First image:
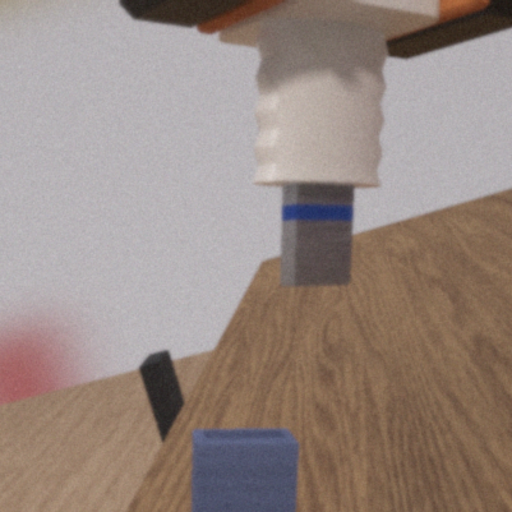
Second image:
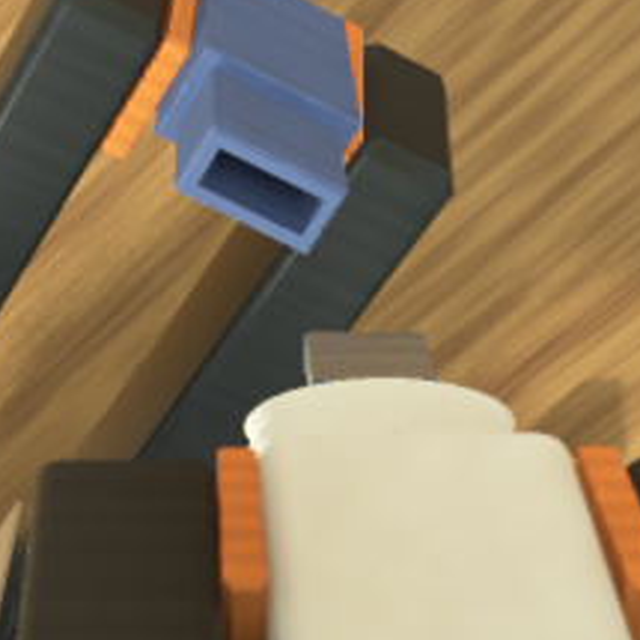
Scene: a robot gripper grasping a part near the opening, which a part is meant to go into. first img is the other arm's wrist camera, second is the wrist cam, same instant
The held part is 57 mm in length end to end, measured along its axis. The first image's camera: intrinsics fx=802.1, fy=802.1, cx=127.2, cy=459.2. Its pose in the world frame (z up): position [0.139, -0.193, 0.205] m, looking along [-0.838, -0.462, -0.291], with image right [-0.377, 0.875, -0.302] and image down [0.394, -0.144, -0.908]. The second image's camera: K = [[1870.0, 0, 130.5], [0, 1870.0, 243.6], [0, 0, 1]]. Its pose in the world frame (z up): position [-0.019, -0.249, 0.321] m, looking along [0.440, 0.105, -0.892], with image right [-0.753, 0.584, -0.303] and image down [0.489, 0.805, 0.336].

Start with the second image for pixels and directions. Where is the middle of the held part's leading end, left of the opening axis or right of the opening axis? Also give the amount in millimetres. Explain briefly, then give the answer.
Leading end at (363, 346), opening at (261, 192)
Gap along the axis ≈ 19.4 mm
Pushed straight in, it lands at (347, 232)
Its miss has a component of 82.5 px right
Scale that way ≈ 11.56 px/mm
Offset = 82.5 / 11.56 = 7.1 mm
Final answer: right, 7.1 mm

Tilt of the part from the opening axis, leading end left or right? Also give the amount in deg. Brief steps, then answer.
Leading end at (363, 346)
30 mm back along its center line: (408, 567)
If it were straight, that would be at (396, 588)
The difference has a component of 13.9 px right
At about 15.81 px/mm, that's 13.9 / 15.81 = 0.9 mm
Its rear end leans asin(0.9 / 30) = 2° that way, so its leading end points left
Final answer: left, 2°

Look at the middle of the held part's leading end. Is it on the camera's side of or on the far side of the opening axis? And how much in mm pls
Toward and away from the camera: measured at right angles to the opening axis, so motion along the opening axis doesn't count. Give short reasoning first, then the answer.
The second image: leading end at (363, 346), opening at (261, 192)
The first image: leading end at (315, 285), opening at (244, 434)
Let g be the gap along the axis, d the offset away from the second image's camera, and s the offset to the right in the second image
s ≈ 7.1 mm
In the second image it looks 12.4 mm out along the axis: 0.44 g + 0.9 d - 0.04 s = 12.4
In the first image it looks 19.1 mm out along the axis: 0.97 g - 0.19 d + 0.18 s = 19.1
Solving: g = 19.3 mm, d = 4.7 mm
Final answer: far side, 4.7 mm

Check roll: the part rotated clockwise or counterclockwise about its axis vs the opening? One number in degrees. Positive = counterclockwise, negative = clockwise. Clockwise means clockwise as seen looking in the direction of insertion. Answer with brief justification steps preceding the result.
Across its leading end, its midline runs from (307, 347) to (419, 346)
Matched to the opening, that would run from (315, 323) to (411, 369)
So it's rolled about 29° counterclockwise
Final answer: +29

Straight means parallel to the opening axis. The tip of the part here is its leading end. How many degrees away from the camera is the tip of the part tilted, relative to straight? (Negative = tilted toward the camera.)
3°
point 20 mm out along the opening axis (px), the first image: (248, 281)
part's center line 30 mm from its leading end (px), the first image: (324, 27)
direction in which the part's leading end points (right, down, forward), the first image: [0.02, 0.97, 0.23]
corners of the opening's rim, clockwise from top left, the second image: (219, 147), (325, 200), (301, 236), (196, 184)
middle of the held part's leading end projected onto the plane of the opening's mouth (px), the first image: (307, 433)

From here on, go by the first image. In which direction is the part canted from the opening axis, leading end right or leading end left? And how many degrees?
right, 1°
